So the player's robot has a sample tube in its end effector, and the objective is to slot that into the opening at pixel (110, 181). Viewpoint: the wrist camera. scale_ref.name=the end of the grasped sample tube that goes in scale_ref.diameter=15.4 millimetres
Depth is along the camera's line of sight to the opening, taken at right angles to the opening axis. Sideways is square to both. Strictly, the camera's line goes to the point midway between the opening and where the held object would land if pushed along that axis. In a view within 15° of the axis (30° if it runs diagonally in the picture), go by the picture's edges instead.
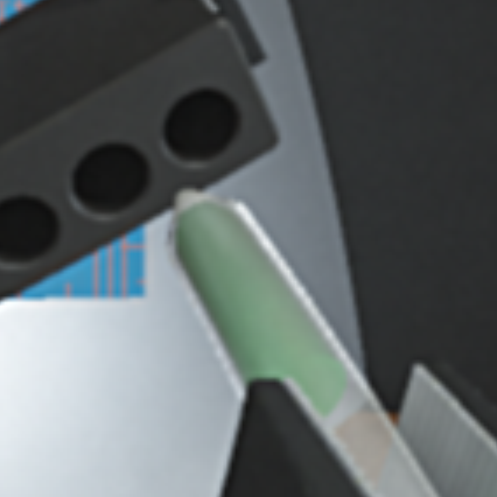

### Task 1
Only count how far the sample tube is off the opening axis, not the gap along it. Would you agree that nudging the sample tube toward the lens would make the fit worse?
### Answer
Yes

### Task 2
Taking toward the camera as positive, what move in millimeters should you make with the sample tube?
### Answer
-4 mm

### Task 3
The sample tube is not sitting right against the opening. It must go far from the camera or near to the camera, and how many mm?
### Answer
Far from the camera, by 4 mm.

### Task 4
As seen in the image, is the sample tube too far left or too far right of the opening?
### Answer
Too far right

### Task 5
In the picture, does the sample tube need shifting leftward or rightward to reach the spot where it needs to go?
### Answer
It needs shifting leftward.

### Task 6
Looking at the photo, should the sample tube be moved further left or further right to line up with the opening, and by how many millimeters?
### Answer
Further left, 11 mm
